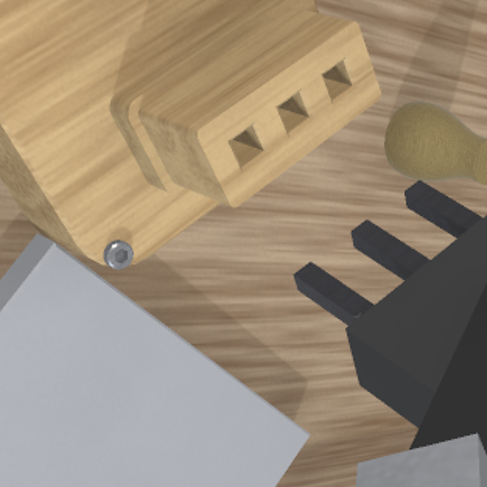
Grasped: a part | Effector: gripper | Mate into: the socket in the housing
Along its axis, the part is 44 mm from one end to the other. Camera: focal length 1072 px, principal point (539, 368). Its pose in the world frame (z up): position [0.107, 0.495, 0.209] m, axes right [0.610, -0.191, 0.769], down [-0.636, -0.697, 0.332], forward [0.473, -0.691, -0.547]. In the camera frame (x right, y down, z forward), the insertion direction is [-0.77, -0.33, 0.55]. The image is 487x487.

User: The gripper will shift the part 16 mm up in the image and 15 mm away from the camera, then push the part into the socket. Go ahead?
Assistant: Not yet. Swing the part's back end 10° up in the image and 7° towards the camera, pivoting on its tip. Then make that move, and guide it straight in.
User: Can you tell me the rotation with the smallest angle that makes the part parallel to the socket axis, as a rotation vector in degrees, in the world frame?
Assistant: [-12, 3, 0]
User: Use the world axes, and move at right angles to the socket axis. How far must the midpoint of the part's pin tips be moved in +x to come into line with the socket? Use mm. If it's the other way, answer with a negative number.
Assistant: +22
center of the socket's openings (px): (296, 113)
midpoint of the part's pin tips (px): (360, 233)
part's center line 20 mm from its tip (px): (451, 292)
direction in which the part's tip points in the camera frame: [-0.76, -0.50, 0.41]
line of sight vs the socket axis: 41°
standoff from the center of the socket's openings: 40 mm
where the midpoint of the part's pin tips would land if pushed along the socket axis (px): (209, 174)
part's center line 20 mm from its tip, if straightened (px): (450, 268)
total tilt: 12°
